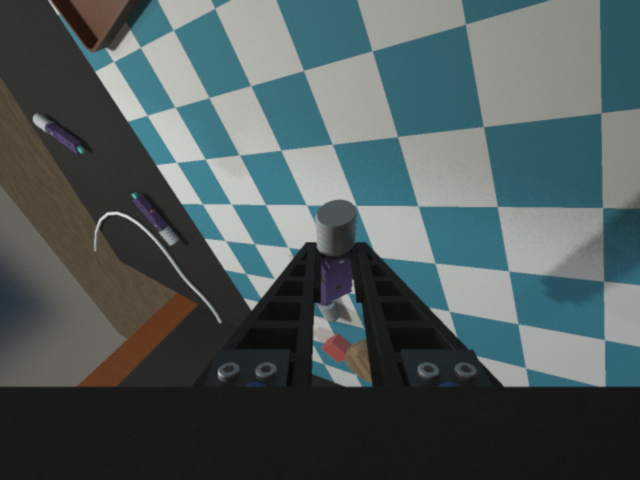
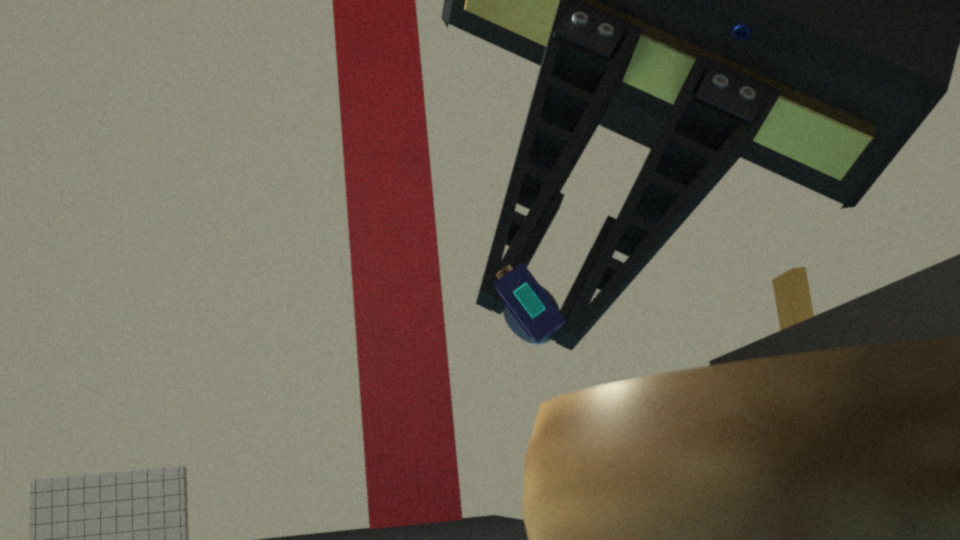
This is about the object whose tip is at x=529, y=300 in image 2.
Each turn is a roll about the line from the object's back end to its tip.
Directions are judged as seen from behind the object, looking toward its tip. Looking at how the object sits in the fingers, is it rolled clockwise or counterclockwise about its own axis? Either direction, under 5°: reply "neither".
Counterclockwise
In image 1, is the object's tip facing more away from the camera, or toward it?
Away
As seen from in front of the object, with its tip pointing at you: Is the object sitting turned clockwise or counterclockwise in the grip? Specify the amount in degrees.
27° clockwise
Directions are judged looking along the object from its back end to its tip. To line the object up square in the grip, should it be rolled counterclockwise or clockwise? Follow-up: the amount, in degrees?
27° clockwise
